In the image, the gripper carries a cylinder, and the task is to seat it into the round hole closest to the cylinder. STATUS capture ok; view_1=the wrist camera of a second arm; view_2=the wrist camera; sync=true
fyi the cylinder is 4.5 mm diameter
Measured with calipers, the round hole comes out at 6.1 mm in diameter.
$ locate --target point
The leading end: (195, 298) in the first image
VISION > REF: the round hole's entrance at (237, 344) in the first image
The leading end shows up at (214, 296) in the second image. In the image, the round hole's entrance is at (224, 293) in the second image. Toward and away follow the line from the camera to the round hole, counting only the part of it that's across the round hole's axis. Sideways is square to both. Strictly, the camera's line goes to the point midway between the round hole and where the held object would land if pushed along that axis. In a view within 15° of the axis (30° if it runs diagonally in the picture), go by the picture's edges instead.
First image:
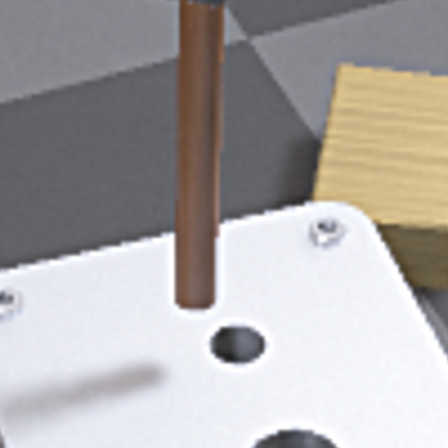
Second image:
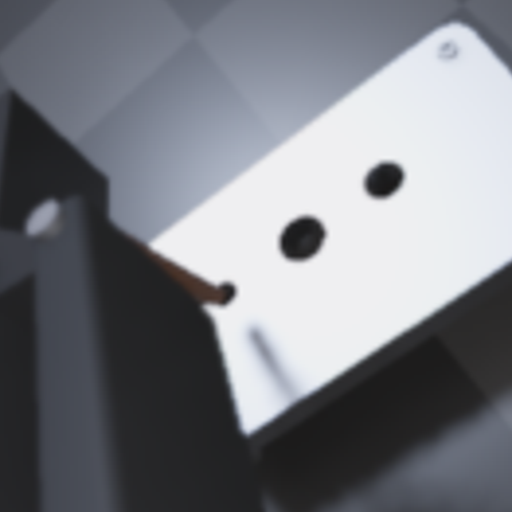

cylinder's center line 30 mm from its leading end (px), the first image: (200, 60)
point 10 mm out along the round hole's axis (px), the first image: (239, 277)
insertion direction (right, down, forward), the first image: [-0.04, 0.75, 0.66]
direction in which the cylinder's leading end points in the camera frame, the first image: [-0.04, 0.82, 0.57]
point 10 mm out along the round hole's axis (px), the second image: (199, 275)
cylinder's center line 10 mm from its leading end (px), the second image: (183, 278)
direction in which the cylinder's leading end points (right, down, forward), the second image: [0.65, 0.33, 0.68]
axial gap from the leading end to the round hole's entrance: 9 mm
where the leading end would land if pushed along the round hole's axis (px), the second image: (235, 312)
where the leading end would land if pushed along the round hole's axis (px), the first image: (194, 356)

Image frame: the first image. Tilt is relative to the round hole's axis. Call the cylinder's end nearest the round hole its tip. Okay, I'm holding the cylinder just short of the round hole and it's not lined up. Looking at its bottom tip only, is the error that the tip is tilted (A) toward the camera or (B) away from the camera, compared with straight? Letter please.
A

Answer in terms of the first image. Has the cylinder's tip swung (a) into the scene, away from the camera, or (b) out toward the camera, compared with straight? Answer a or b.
b

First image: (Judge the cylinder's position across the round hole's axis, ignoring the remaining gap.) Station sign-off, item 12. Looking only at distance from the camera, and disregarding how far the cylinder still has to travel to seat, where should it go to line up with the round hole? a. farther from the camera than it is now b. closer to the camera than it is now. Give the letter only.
a
